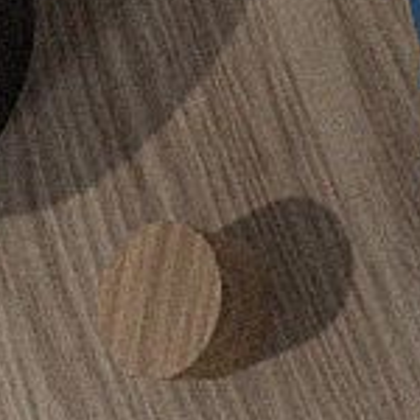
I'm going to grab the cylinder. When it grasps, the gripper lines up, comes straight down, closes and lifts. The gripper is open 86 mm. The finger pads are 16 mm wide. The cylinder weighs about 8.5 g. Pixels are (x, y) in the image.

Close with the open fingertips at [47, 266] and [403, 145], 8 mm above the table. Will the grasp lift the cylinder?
No
